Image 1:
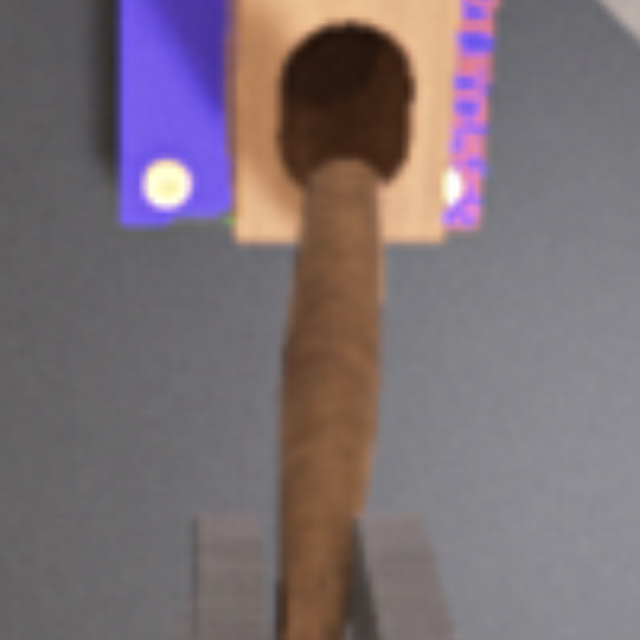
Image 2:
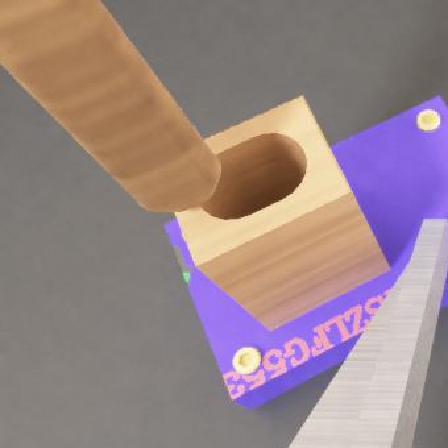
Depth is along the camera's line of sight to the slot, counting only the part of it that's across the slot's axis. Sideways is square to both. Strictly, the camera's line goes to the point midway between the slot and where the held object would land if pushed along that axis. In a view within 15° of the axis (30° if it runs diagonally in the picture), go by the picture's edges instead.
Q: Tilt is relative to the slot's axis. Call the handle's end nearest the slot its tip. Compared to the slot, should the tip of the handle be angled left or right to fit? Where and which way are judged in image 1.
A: Left.

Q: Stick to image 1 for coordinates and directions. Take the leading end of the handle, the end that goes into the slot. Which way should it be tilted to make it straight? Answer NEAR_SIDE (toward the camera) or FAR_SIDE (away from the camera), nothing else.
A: NEAR_SIDE

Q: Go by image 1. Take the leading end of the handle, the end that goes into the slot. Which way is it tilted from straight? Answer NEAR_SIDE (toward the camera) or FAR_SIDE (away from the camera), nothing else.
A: FAR_SIDE

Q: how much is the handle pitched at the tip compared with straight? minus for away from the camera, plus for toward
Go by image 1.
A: -2°

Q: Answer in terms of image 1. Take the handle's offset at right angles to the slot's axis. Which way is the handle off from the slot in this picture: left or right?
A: left

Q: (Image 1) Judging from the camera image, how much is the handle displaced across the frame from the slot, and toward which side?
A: 2.5 mm toward the left

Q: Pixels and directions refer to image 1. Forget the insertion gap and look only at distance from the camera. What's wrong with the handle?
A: Too far from the camera.

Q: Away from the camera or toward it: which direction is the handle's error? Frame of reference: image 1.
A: Away from the camera.
